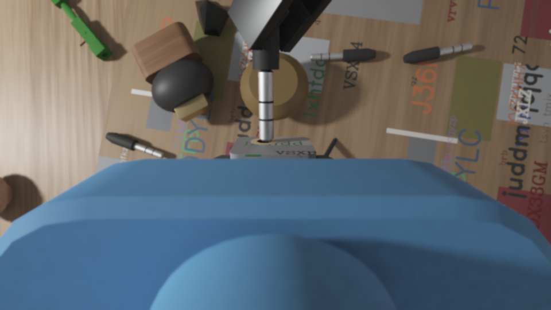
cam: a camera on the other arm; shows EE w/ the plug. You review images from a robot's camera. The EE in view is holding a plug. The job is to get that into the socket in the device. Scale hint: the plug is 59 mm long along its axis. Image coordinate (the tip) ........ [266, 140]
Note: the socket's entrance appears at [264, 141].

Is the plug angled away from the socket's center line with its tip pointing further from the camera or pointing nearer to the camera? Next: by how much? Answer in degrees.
0 deg
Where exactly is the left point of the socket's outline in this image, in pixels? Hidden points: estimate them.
[256, 141]
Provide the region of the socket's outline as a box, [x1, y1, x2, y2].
[256, 139, 271, 143]
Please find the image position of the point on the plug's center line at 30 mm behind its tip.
[265, 69]
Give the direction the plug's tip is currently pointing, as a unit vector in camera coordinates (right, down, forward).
[0.00, 0.95, 0.31]
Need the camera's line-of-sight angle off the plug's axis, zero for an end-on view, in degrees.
76 deg
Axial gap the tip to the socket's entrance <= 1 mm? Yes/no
yes
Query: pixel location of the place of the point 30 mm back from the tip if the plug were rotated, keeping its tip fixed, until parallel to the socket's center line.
[265, 69]
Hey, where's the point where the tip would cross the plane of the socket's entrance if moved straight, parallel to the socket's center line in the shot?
[266, 141]
